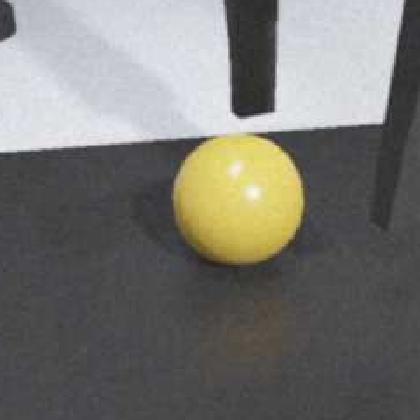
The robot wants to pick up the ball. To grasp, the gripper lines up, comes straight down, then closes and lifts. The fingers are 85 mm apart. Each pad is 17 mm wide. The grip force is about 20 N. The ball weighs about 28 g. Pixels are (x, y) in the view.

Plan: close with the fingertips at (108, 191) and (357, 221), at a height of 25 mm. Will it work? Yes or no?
Yes
